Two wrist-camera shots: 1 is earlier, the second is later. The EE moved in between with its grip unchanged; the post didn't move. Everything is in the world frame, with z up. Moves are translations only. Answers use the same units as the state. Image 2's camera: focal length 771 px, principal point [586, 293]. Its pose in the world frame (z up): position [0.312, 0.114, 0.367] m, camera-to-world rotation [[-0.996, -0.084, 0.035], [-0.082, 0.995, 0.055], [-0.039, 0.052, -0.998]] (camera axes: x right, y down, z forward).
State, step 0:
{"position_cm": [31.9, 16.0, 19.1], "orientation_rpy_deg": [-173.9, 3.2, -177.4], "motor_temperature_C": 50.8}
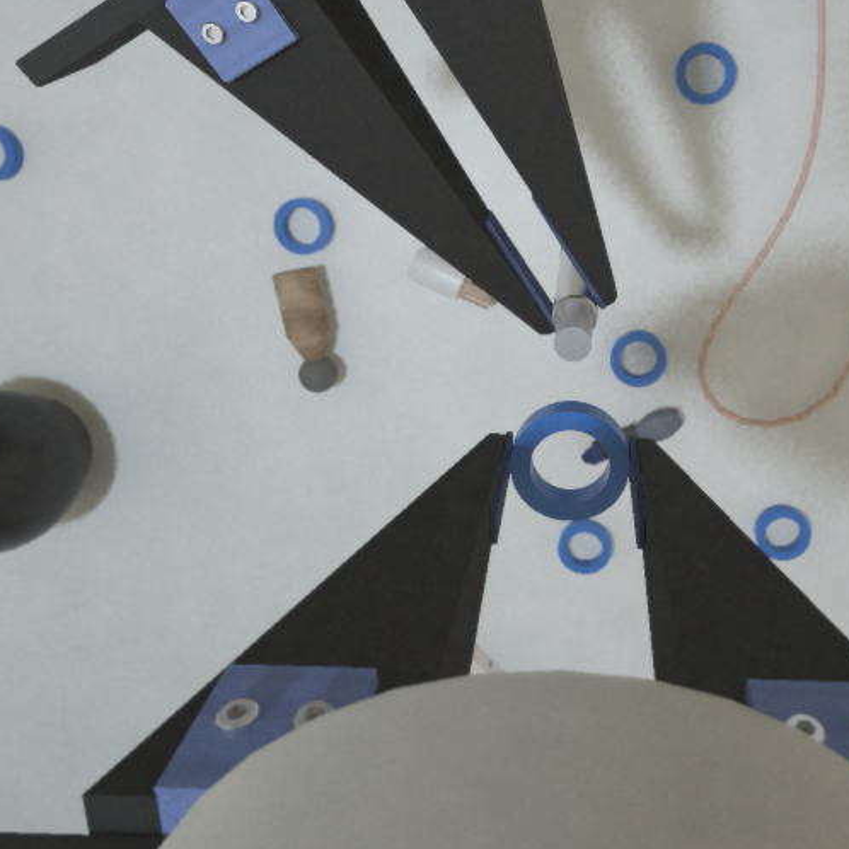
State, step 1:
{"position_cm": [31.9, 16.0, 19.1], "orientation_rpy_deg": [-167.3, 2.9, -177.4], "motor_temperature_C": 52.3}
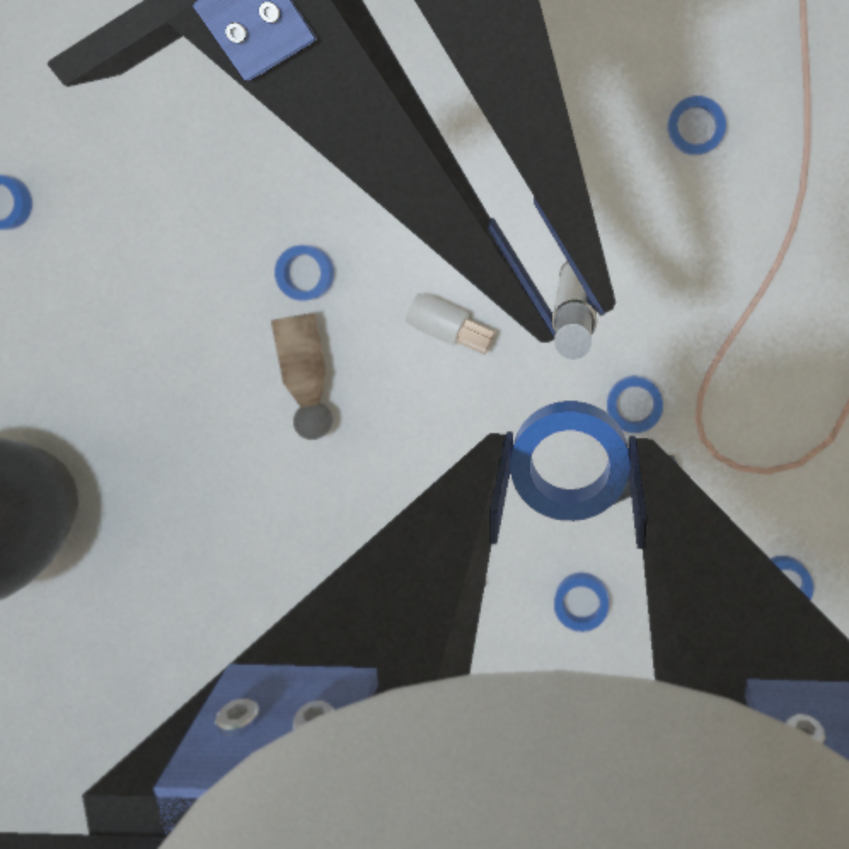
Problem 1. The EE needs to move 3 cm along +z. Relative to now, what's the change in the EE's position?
[0.0, 0.0, 3.0]

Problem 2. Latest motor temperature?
52.3 C
